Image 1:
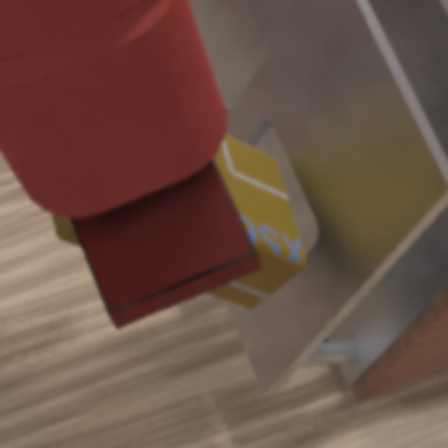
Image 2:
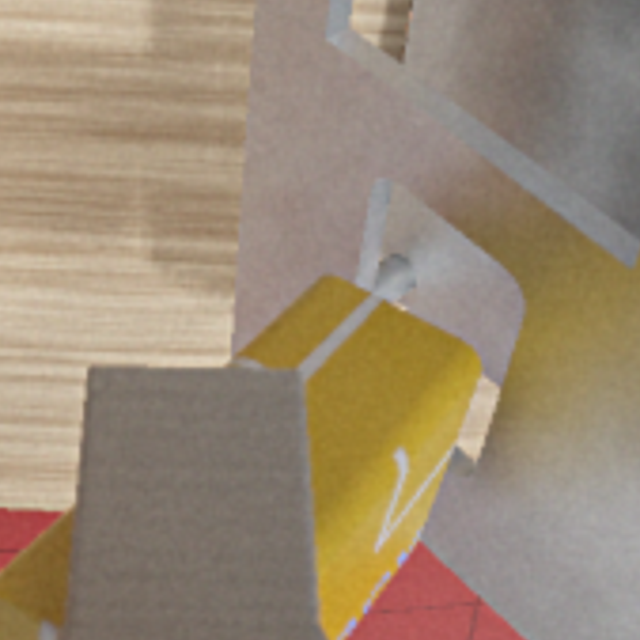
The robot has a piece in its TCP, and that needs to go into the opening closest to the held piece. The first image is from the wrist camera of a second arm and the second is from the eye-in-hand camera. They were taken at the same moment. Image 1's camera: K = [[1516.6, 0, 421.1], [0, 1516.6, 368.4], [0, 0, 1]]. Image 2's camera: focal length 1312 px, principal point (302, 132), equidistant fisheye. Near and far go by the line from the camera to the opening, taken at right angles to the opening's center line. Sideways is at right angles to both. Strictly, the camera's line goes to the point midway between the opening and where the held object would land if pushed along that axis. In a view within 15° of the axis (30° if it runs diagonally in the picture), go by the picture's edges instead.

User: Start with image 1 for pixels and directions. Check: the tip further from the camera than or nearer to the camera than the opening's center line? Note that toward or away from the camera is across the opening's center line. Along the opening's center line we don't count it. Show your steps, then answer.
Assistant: Image 1: tip at (261, 232), opening at (272, 201)
Image 2: tip at (368, 419), opening at (425, 336)
Let g be the gap along the axis, d the offset away from image 1's camera, and s the offset downward in image 1
s ≈ 6.2 mm
In image 1 it looks 2.2 mm out along the axis: 0.81 g + 0.59 d - 0.01 s = 2.2
In image 2 it looks 3.5 mm across the axis (down is positive): -0.99 d - 0.17 s = 3.5
Solving: g = 6.1 mm, d = -4.6 mm
Final answer: Nearer
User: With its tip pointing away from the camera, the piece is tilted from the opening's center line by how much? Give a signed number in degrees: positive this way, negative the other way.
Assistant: 7
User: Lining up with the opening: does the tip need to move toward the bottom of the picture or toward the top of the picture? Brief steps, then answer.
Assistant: Tip at (261, 232), opening at (272, 201)
Gap along the axis ≈ 6.1 mm
Pushed straight in, it lands at (286, 232)
Its miss has a component of 31.0 px toward the bottom of the picture
Scale that way ≈ 4.98 px/mm
Offset = 31.0 / 4.98 = 6.2 mm
Final answer: Up
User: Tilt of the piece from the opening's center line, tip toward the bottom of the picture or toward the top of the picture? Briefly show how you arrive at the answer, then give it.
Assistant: Tip at (261, 232)
10 mm back along its center line: (224, 217)
If it were straight, that would be at (219, 233)
The difference has a component of 16.1 px toward the top of the picture
At about 5.19 px/mm, that's 16.1 / 5.19 = 3.1 mm
Its rear end leans asin(3.1 / 10) = 18° that way, so its tip points toward the bottom of the picture
Final answer: Down
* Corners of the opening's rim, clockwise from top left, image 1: (267, 114), (322, 234), (277, 288), (226, 170)
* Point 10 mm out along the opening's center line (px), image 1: (231, 201)
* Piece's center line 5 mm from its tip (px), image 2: (343, 448)
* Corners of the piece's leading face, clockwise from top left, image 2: (318, 263), (490, 351), (412, 556), (266, 474)
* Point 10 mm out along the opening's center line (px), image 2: (346, 389)
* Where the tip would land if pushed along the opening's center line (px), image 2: (413, 387)
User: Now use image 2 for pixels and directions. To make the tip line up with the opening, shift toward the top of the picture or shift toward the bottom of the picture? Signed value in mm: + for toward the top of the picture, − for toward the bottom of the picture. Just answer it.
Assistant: 3.4
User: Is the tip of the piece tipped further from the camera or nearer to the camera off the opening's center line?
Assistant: Further
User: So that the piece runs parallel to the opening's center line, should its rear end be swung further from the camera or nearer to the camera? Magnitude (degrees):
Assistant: 17° further
